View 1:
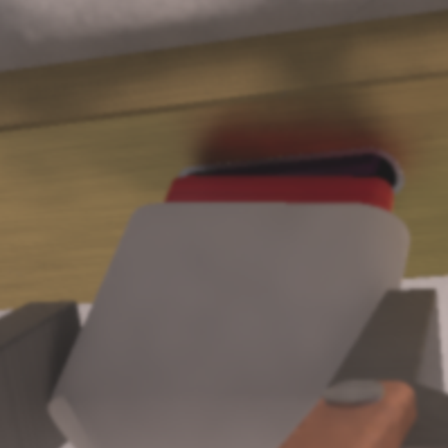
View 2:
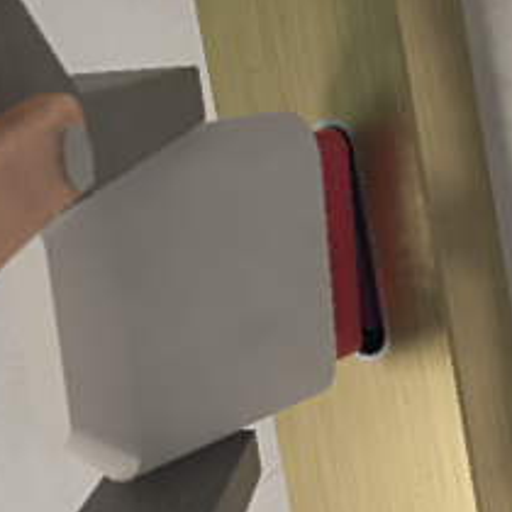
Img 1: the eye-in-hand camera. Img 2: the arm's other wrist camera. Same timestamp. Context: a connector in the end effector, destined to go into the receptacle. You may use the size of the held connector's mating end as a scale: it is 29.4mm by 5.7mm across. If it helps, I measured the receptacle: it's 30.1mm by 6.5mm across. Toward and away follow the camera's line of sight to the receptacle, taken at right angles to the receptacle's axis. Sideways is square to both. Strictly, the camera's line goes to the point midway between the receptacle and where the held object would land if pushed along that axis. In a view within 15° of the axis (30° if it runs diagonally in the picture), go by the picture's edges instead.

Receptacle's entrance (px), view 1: (289, 181)
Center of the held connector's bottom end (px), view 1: (283, 191)
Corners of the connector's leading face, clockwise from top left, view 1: (166, 174), (389, 176), (397, 207), (181, 205)
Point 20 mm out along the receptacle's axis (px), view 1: (240, 289)
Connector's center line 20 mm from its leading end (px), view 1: (245, 310)
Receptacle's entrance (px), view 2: (349, 241)
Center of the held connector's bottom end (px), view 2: (339, 243)
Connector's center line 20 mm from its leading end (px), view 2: (215, 280)
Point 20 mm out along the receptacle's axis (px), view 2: (237, 271)
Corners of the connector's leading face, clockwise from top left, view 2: (313, 127), (347, 129), (364, 356), (331, 349)
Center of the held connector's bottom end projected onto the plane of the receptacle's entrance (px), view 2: (349, 240)
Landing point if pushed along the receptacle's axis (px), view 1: (287, 181)
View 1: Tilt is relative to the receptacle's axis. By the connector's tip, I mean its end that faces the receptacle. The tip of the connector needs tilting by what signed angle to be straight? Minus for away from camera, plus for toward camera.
-2.2°
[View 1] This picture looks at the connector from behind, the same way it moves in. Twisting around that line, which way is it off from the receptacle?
Clockwise.
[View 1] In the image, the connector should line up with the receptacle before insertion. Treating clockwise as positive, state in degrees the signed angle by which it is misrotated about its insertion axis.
+10.0°
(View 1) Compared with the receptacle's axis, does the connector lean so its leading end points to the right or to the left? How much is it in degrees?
4.8 degrees left
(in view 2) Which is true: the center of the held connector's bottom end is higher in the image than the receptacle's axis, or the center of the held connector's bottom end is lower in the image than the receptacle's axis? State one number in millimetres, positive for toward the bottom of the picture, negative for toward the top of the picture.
0
